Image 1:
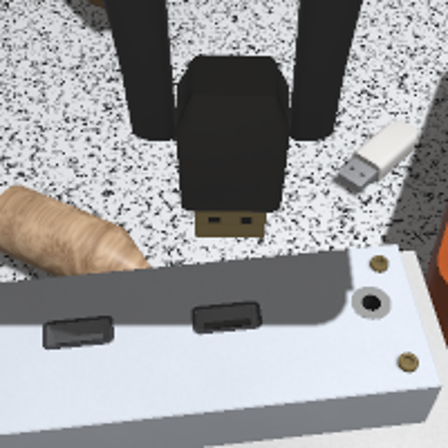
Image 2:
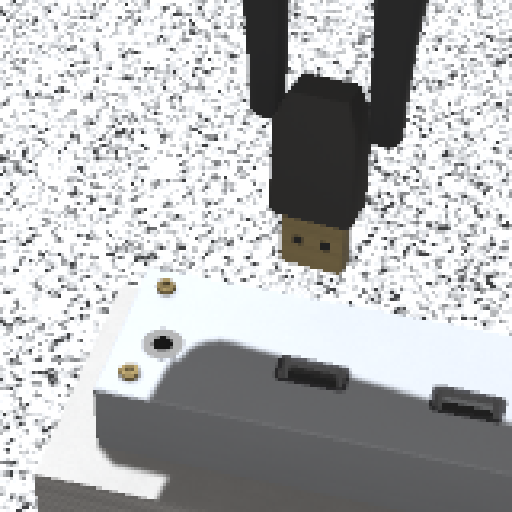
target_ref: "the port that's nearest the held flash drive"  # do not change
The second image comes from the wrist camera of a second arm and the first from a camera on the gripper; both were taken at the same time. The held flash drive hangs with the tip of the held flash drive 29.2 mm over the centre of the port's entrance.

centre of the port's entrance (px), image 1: (226, 317)
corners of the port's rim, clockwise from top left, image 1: (195, 310), (255, 304), (258, 324), (197, 331)
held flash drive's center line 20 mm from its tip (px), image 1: (231, 156)
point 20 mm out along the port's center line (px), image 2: (315, 299)
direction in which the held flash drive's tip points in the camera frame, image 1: [-0.02, 0.49, 0.87]
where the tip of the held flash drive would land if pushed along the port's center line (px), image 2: (308, 371)
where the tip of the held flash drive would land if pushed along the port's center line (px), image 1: (230, 317)
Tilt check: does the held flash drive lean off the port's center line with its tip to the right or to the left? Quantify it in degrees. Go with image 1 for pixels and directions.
0.9° left
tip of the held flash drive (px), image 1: (230, 227)
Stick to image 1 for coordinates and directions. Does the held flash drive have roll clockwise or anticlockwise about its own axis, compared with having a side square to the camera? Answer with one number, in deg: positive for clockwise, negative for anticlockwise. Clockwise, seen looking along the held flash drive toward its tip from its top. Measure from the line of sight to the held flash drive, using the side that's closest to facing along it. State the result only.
-1.1
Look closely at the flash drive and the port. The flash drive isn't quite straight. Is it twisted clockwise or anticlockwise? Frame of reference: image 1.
clockwise
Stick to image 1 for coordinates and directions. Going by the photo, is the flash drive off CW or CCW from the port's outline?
It's off 6.9° CW.
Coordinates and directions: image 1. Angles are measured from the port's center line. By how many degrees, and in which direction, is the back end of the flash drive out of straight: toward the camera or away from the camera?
6.9°, toward the camera
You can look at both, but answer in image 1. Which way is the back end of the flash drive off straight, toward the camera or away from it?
Toward the camera, by 6.9°.
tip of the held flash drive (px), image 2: (313, 261)
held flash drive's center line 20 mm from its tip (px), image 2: (319, 170)
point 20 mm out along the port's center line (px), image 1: (226, 258)
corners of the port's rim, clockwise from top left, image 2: (283, 357), (347, 370), (341, 389), (277, 376)
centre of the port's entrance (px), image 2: (312, 373)
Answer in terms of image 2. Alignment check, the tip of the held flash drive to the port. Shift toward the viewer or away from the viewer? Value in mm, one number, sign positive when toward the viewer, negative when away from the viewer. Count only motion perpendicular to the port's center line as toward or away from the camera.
0
